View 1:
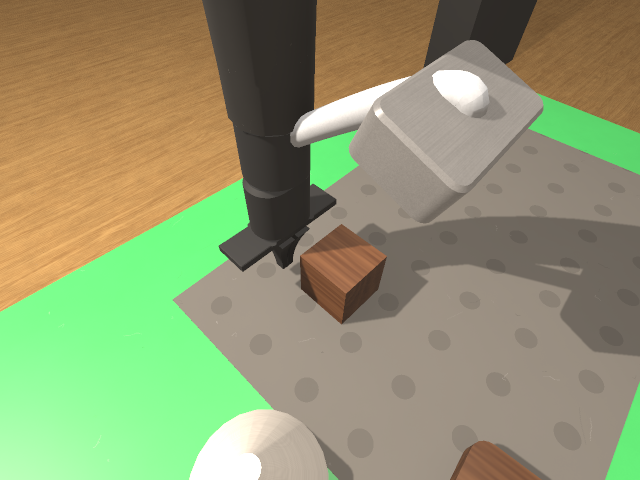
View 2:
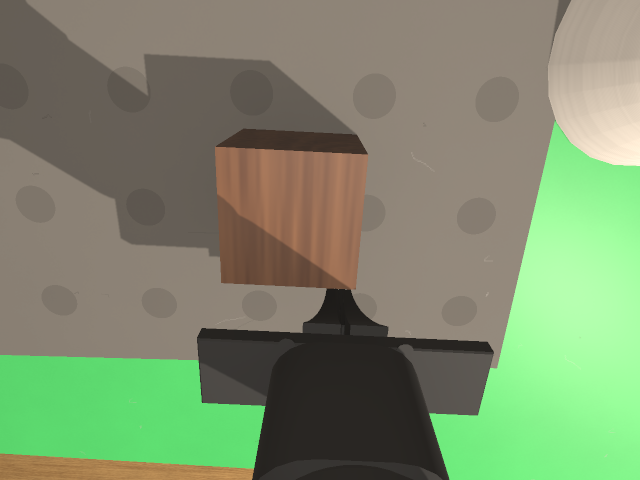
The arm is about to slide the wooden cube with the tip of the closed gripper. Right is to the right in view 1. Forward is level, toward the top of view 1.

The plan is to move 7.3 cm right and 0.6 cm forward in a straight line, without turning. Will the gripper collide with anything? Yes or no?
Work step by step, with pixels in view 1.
Path of the gripper's tip: (284, 263) to (376, 258)
Height above the table: 1.0 cm to 1.0 cm
After 1.8 cm, a finger hits the wooden cube at (307, 250).
Answer: Yes
